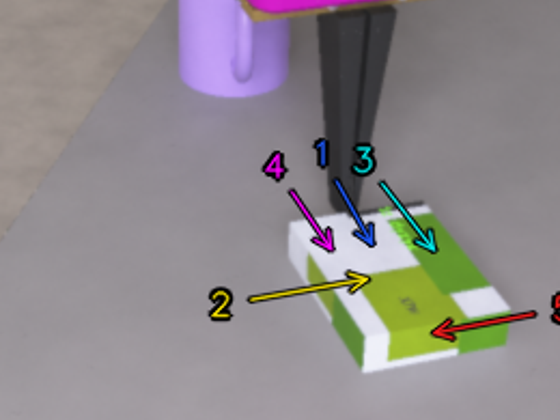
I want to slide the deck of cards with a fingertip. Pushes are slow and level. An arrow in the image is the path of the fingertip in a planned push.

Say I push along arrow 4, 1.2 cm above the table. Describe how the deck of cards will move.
It slides, and turns counterclockwise by about 10° (seen from above).
